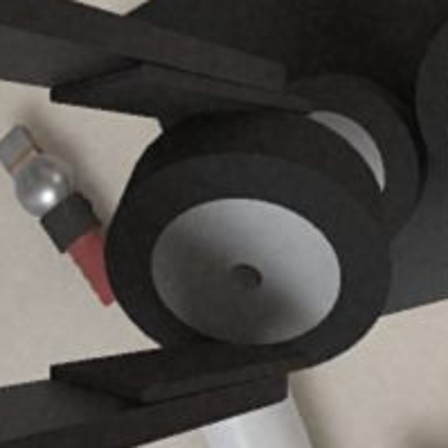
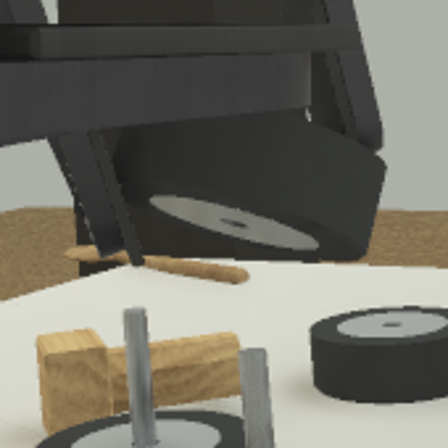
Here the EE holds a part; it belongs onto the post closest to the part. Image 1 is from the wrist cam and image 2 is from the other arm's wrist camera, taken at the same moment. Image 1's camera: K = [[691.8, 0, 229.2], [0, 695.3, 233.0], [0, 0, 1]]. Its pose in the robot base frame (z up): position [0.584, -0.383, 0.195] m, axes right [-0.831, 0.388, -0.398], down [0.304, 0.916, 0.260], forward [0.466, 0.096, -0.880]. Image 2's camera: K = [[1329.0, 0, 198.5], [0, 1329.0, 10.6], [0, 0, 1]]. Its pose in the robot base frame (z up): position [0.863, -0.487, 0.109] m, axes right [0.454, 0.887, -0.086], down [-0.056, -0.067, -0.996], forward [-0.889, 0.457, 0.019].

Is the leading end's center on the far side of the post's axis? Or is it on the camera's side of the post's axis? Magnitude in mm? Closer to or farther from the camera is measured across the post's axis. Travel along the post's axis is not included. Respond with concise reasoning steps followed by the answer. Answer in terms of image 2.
Image 2: leading end at (233, 223), post at (252, 351)
Image 1: leading end at (253, 220), post at (284, 199)
Let g be the gap along the axis, d the offset away from image 2's camera, and s the offset to the right in image 2
s ≈ -1.4 mm
In image 2 it looks 23.3 mm out along the axis: 0.97 g + 0.23 d = 23.3
In image 1 it looks 7.2 mm out along the axis: 0.39 g - 0.7 d + 0.59 s = 7.2
Solving: g = 23.6 mm, d = 1.7 mm
Answer: 1.7 mm to the far side
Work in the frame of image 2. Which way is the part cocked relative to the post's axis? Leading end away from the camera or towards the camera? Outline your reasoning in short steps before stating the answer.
If it were straight, the part would be seen about 82° from end-on
It's seen about 99° from end-on
Its tail end leans 99 - 82 = 17° away from the camera, so its leading end points towards the camera
Answer: Towards
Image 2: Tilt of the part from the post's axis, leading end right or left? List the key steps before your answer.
Leading end at (233, 223)
10 mm back along its center line: (247, 172)
If it were straight, that would be at (229, 169)
The difference has a component of 18.1 px right
At about 5.32 px/mm, that's 18.1 / 5.32 = 3.4 mm
Its tail end leans asin(3.4 / 10) = 20° that way, so its leading end points left
Answer: Left
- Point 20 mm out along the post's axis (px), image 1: (251, 221)
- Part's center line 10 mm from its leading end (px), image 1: (248, 252)
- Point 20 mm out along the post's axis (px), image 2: (242, 243)
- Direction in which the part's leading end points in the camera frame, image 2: [-0.27, 0.92, -0.29]
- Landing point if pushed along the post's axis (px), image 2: (244, 349)
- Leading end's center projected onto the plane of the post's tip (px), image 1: (291, 195)
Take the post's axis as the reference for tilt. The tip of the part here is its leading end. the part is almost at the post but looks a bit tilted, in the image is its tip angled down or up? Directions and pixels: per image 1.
its tip is angled up.
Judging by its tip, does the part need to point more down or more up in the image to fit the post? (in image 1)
down
